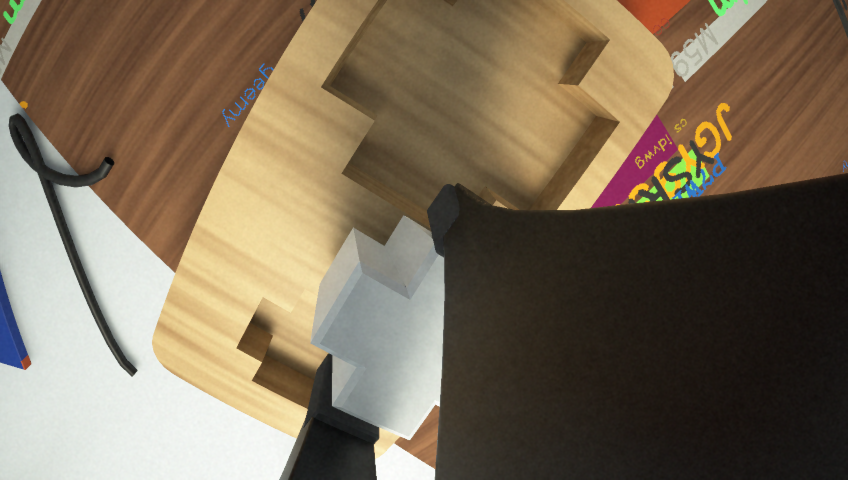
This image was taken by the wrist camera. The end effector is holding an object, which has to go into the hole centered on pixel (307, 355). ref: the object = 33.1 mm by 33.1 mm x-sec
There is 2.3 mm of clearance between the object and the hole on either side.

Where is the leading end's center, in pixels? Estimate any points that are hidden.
x=394, y=288
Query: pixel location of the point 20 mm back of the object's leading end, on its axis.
x=406, y=315
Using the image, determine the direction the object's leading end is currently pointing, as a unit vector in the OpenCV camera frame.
[-0.18, -0.17, 0.97]
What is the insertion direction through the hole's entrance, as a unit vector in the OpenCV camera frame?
[-0.06, -0.36, 0.93]
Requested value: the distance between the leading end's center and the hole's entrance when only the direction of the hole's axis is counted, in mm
5
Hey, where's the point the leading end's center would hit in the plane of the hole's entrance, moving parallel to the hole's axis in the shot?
x=394, y=280
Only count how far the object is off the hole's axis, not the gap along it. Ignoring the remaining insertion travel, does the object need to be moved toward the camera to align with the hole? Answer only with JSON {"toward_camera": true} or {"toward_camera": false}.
{"toward_camera": false}
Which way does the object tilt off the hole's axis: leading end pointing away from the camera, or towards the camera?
away
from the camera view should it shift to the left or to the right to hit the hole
to the left
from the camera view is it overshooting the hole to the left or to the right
to the right
